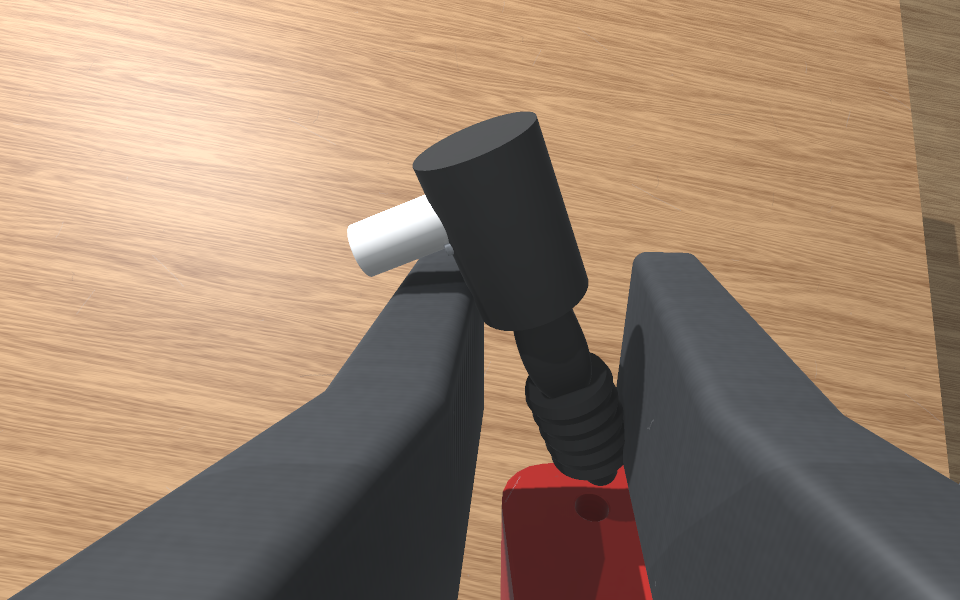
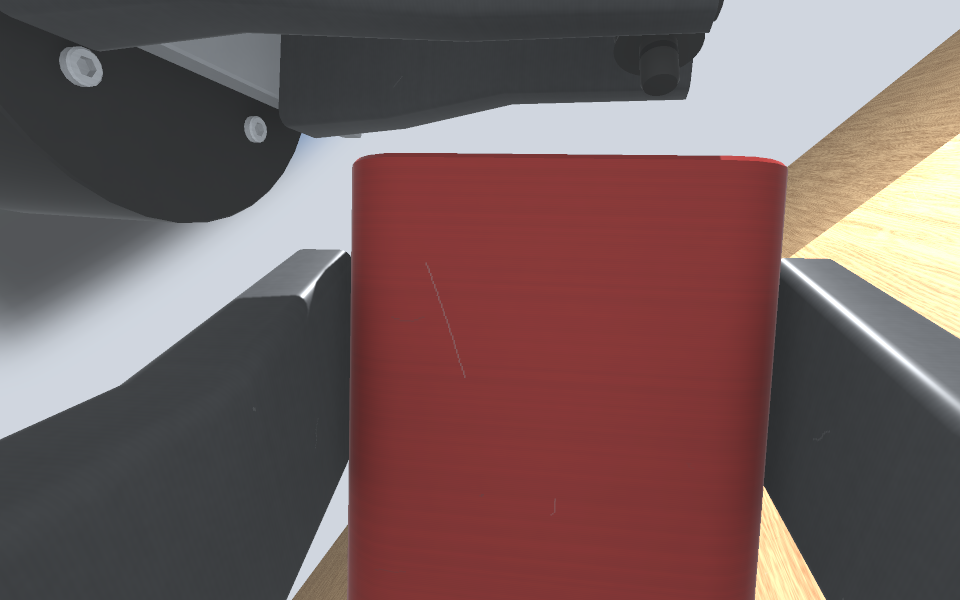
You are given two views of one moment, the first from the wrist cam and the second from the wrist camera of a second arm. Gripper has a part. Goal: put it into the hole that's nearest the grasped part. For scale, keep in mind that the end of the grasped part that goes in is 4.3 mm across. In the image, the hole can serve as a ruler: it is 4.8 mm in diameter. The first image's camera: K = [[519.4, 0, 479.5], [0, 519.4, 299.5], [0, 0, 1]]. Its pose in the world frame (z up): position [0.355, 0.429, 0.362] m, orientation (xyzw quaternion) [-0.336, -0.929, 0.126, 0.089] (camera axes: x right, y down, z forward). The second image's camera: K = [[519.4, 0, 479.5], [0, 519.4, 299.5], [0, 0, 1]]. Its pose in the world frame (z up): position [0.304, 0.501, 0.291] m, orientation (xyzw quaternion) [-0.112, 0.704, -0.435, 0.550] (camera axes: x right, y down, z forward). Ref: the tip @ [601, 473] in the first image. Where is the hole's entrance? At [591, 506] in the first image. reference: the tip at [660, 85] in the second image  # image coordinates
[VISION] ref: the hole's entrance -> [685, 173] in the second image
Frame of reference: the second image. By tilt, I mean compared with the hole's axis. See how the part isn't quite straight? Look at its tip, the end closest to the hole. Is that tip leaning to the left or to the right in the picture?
Right
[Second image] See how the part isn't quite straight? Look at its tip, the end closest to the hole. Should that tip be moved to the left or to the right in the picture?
Left
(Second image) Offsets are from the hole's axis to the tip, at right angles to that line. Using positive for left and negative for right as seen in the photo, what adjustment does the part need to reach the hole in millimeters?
-3.3 mm
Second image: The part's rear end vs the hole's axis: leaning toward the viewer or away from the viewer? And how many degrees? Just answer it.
Away, 19.8 degrees
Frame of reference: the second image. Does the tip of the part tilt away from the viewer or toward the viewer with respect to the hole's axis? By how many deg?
Toward, 19.8 degrees
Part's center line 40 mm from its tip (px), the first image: [492, 191]
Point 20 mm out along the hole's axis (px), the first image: [606, 395]
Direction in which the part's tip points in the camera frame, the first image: [0.36, 0.80, 0.48]
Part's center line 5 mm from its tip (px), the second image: [658, 49]
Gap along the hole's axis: 10.0 mm
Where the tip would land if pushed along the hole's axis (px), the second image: [655, 173]
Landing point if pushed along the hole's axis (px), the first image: [594, 525]
